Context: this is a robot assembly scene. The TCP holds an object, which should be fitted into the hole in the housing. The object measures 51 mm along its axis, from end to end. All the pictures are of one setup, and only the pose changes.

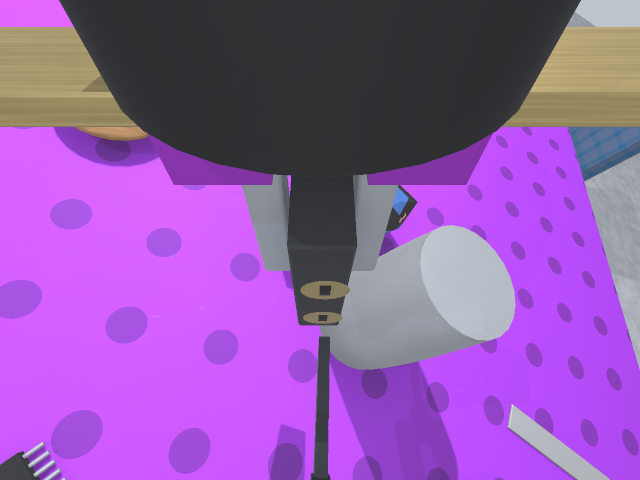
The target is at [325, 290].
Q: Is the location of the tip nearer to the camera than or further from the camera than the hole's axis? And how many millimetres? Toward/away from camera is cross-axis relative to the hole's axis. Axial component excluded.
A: Further, 3 mm
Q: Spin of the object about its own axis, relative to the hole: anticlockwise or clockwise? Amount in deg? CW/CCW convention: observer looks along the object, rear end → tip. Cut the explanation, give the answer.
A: Clockwise, 2°
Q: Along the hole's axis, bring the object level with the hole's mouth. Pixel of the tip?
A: [324, 294]
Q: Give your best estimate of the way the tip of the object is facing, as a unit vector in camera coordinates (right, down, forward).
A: [0.04, -0.86, 0.50]
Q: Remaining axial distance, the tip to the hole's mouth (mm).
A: 12 mm

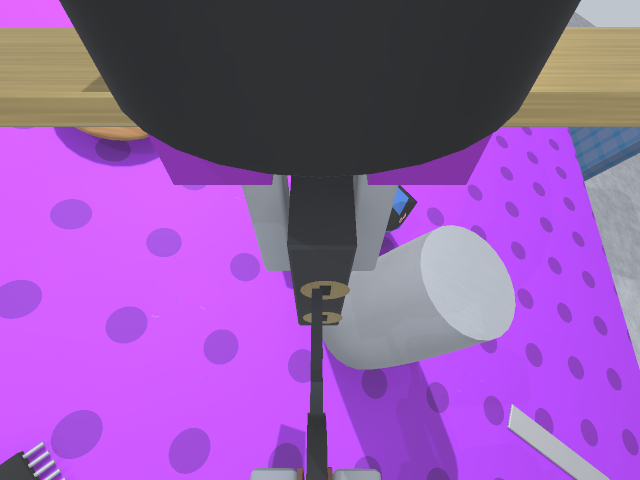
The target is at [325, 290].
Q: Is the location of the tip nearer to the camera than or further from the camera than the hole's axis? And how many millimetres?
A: Nearer, 1 mm
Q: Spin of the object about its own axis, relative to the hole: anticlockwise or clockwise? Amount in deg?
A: Clockwise, 1°
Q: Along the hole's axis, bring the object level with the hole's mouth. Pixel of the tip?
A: [317, 288]
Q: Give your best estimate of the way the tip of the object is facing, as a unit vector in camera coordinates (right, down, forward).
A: [0.00, -0.86, 0.50]
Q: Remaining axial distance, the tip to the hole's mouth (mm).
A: 0 mm

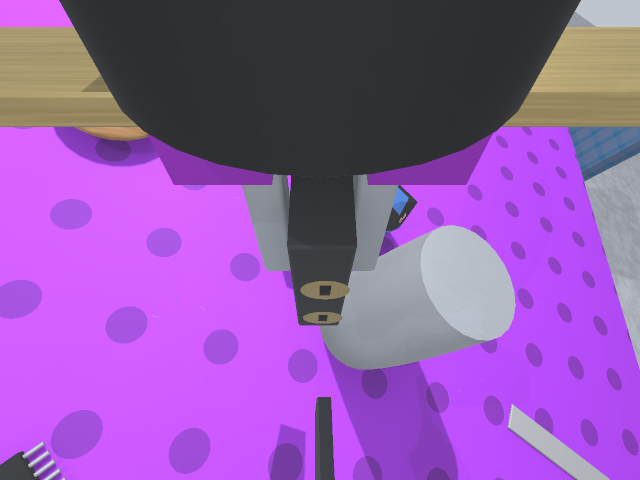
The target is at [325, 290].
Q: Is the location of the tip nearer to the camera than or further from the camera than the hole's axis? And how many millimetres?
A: Nearer, 4 mm
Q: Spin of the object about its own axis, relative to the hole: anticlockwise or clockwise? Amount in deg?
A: Clockwise, 9°
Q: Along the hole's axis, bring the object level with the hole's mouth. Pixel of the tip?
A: [323, 284]
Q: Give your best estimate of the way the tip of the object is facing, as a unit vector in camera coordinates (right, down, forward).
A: [-0.01, -0.86, 0.51]
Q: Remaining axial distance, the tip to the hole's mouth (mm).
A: 26 mm

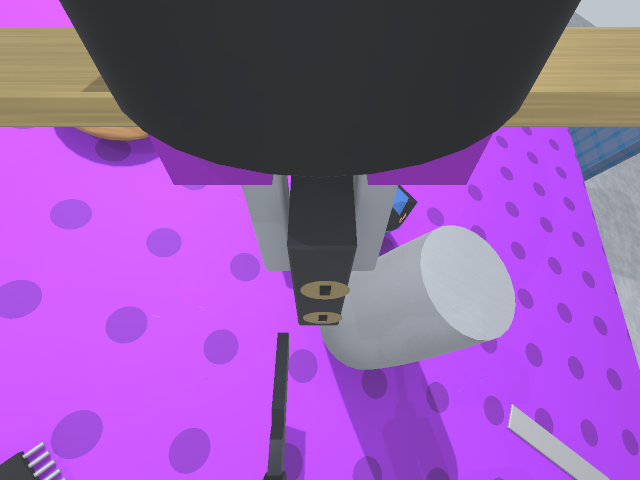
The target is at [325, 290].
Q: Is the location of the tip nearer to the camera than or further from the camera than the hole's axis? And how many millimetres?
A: Further, 2 mm
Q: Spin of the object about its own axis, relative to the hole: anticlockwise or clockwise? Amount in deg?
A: 0°
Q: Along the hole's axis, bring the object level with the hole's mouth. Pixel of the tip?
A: [285, 292]
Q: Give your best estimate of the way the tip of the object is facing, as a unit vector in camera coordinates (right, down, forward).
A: [0.00, -0.86, 0.50]
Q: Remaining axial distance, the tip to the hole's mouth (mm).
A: 11 mm

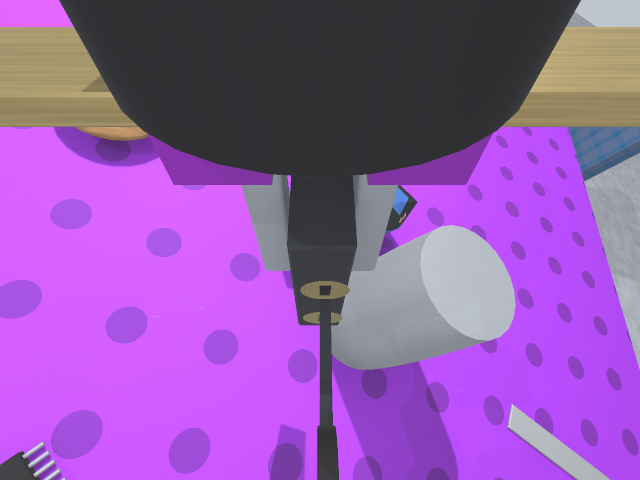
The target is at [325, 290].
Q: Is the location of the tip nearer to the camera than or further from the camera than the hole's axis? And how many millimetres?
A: 0 mm
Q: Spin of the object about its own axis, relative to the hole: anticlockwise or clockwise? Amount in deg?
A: 0°
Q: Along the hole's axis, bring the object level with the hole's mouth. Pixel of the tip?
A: [325, 290]
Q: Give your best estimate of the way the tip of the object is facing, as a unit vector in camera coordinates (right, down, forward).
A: [0.00, -0.86, 0.50]
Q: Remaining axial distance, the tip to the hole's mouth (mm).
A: 3 mm

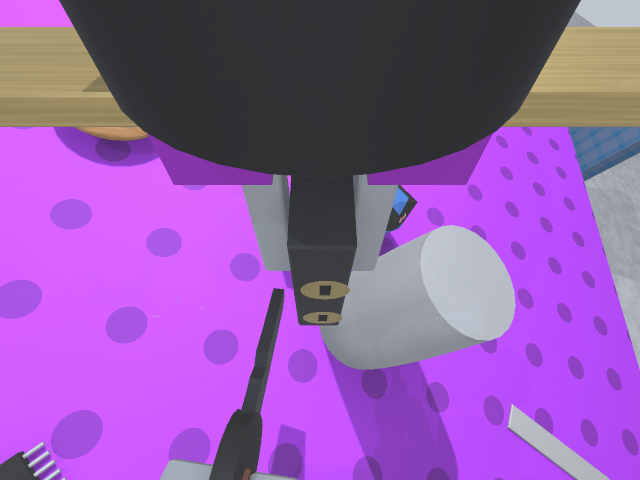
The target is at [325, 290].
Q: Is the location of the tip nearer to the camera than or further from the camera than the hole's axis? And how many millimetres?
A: Nearer, 1 mm
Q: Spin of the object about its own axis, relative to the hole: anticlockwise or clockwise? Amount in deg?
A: Anticlockwise, 1°
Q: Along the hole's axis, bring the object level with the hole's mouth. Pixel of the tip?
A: [279, 287]
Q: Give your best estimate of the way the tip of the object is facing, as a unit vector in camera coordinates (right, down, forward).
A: [0.13, -0.79, 0.61]
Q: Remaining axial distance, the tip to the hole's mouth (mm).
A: 1 mm

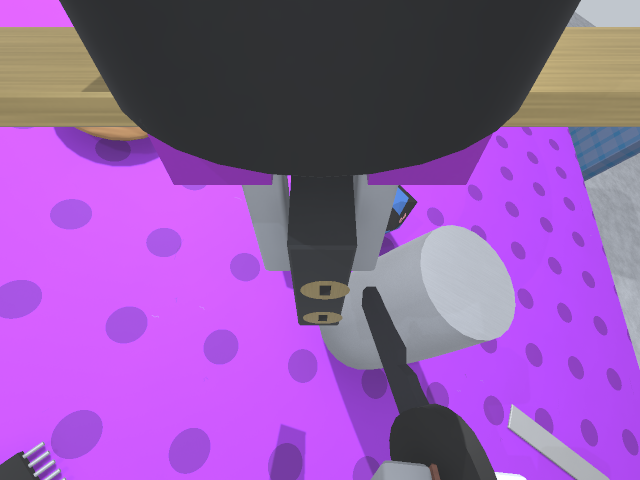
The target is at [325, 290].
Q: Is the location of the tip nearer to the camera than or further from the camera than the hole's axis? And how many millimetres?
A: Nearer, 2 mm
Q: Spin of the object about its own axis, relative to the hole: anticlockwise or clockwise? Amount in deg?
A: Clockwise, 25°
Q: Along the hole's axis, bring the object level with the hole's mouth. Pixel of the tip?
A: [369, 286]
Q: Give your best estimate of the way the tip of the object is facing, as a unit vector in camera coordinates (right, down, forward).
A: [-0.25, -0.80, 0.55]
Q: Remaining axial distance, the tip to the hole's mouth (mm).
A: 1 mm

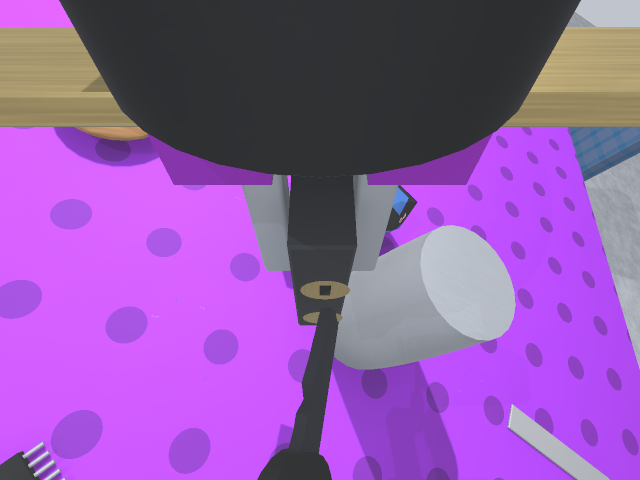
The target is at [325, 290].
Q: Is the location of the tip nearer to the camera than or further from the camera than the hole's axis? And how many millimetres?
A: Nearer, 7 mm
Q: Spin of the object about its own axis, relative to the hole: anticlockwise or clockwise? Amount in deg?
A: Anticlockwise, 31°
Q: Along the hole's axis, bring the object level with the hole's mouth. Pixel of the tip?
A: [327, 280]
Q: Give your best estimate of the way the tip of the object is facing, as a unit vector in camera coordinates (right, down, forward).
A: [0.18, -0.85, 0.49]
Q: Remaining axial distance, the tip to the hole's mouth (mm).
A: 7 mm
